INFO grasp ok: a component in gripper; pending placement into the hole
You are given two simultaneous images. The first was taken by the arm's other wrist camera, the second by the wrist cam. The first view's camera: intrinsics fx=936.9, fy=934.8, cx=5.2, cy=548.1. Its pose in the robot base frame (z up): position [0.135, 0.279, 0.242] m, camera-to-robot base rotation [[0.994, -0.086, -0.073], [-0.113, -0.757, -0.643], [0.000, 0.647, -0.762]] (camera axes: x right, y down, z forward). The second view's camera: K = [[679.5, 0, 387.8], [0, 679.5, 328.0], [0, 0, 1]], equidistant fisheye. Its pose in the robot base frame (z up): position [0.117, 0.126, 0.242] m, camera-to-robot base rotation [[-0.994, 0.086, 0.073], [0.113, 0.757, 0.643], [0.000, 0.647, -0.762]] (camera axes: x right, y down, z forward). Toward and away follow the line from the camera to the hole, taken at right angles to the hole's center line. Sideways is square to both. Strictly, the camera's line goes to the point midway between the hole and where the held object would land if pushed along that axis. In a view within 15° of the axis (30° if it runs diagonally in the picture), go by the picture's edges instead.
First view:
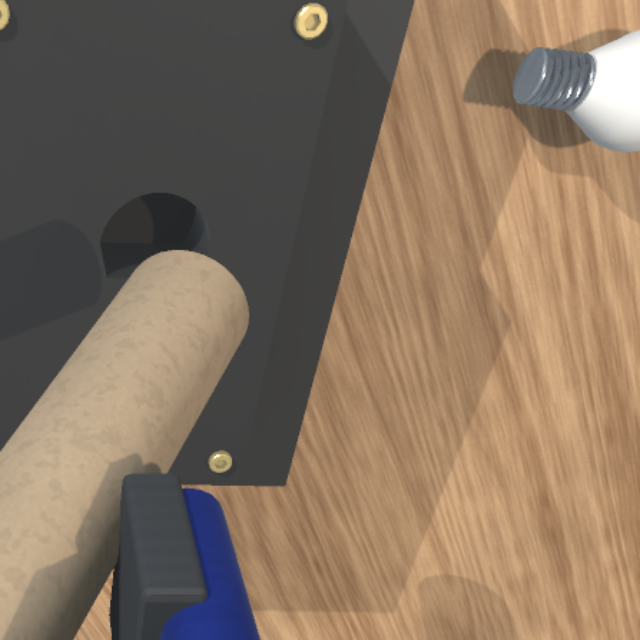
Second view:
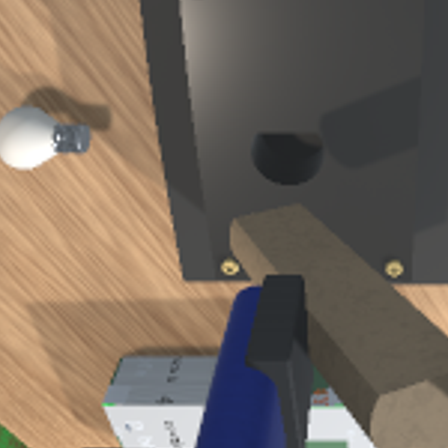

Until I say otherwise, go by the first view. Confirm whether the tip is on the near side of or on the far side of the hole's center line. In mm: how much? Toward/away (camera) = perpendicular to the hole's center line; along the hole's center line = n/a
near side, 4 mm

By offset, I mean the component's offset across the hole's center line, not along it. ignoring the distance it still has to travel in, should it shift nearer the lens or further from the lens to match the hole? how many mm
further from the lens, 4 mm

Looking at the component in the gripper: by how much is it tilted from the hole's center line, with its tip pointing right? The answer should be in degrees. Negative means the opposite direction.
28

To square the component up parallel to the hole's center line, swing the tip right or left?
left

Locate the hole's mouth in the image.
(154, 248)

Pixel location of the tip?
(185, 309)

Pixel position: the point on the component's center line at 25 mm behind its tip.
(125, 401)

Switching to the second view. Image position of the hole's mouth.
(287, 152)

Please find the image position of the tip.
(269, 232)

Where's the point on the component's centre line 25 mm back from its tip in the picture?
(306, 273)

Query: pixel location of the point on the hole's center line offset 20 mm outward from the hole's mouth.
(277, 186)

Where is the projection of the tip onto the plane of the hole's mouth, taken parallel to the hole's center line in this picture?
(287, 167)

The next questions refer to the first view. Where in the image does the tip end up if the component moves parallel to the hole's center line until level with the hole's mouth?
(158, 224)

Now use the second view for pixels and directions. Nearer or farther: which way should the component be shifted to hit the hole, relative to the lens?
Nearer

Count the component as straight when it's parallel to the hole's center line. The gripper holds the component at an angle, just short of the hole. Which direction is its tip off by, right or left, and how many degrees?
Left, 23 degrees
